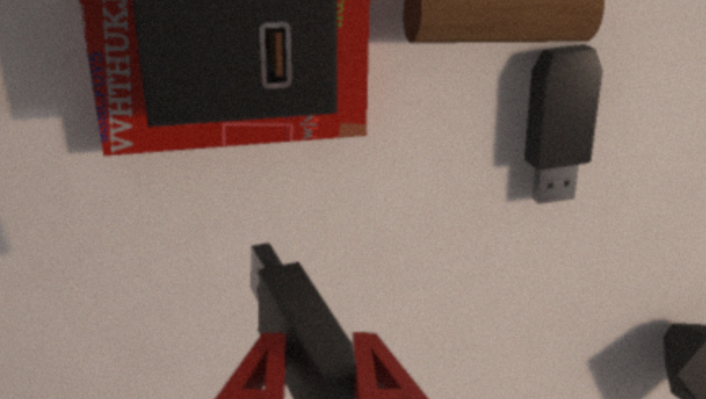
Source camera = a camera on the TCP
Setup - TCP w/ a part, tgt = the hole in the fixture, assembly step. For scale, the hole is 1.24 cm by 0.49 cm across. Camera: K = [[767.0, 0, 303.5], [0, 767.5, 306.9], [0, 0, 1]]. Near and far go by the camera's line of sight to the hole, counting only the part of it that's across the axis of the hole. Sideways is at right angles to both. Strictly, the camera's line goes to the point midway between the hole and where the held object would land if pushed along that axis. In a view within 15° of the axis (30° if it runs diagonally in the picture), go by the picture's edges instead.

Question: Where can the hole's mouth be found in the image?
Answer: (276, 55)
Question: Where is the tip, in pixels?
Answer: (259, 265)
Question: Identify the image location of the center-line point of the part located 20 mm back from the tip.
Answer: (290, 319)
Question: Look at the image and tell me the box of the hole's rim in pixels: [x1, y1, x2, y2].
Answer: [264, 26, 287, 83]
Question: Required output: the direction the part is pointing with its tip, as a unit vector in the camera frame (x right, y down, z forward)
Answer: [-0.36, -0.60, 0.72]
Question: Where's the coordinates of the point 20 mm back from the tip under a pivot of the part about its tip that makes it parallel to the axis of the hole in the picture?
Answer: (272, 309)
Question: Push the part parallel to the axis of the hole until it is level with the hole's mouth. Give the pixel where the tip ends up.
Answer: (246, 220)
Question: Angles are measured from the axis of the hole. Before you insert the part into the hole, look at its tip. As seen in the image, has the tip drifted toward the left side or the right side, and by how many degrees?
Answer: The left side, 7 degrees
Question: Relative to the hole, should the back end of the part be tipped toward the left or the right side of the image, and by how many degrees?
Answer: Toward the left side, 7 degrees
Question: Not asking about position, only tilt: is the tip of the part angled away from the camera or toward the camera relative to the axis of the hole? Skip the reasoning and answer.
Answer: toward
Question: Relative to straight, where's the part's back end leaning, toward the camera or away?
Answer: It's leaning away from the camera.
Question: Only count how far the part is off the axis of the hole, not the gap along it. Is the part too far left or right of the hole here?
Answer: left
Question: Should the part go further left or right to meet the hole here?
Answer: right
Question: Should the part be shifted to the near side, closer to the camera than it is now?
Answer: Yes
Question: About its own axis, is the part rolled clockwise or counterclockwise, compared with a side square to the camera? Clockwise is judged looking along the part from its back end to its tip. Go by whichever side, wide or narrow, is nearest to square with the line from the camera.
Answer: clockwise
